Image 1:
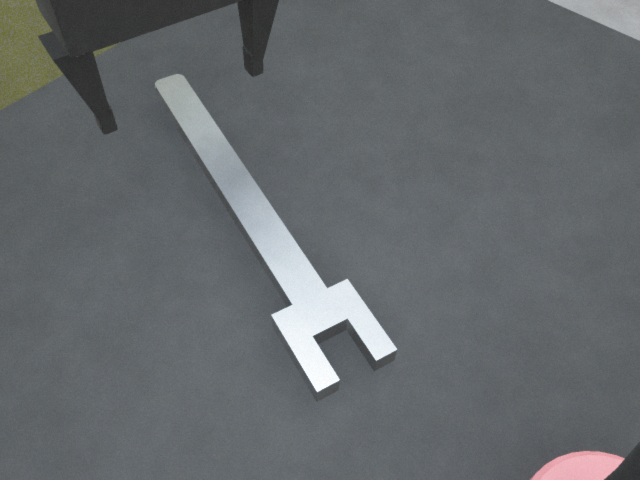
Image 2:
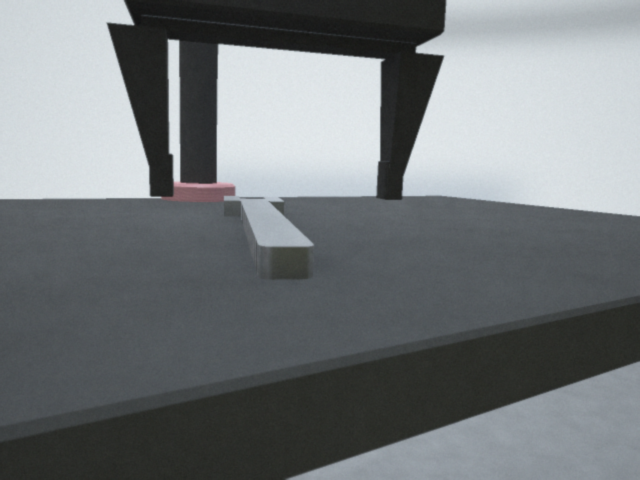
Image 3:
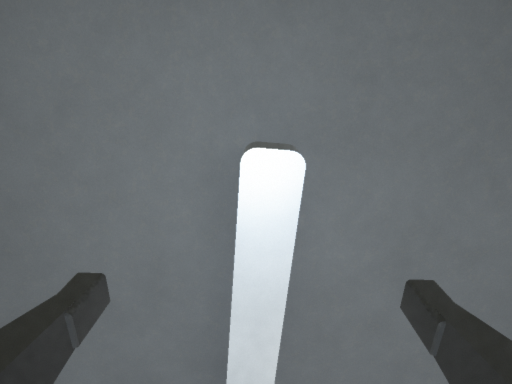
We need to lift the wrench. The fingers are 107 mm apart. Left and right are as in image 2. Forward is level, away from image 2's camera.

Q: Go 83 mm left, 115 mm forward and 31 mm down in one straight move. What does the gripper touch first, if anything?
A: The wrench
